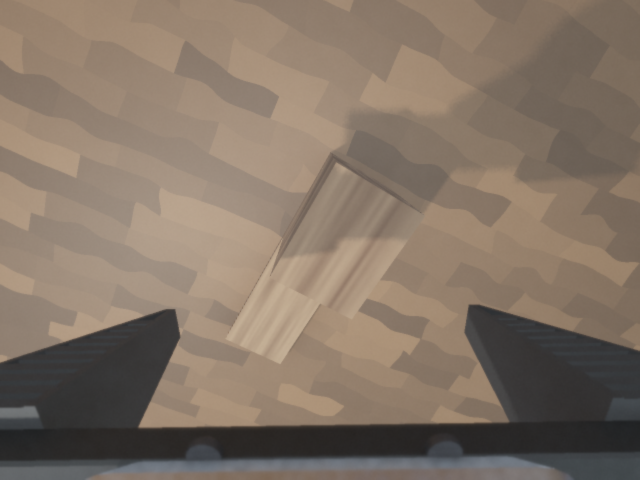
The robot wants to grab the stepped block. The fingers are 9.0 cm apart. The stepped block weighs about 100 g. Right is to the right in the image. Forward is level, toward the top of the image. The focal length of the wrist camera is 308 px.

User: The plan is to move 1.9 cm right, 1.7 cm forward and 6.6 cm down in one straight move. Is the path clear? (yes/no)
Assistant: yes

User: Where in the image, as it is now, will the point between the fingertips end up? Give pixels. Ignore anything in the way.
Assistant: (358, 214)

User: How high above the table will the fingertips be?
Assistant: 3.0 cm
